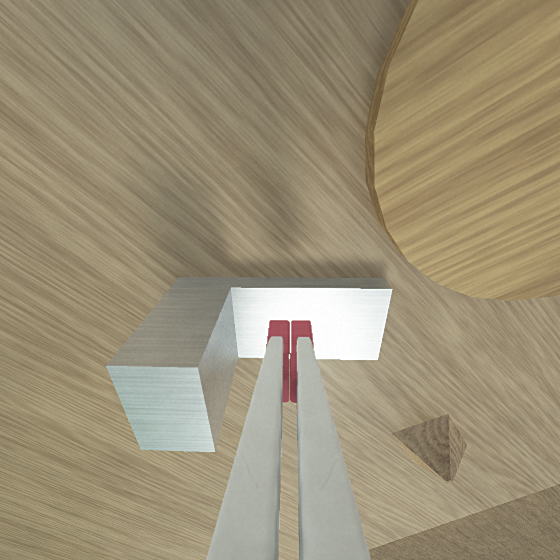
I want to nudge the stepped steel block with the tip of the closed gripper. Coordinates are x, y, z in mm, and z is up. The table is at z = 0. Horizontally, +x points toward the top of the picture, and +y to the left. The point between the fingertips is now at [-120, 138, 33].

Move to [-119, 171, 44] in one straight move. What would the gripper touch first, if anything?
The stepped steel block

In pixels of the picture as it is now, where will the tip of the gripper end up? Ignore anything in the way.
[206, 344]
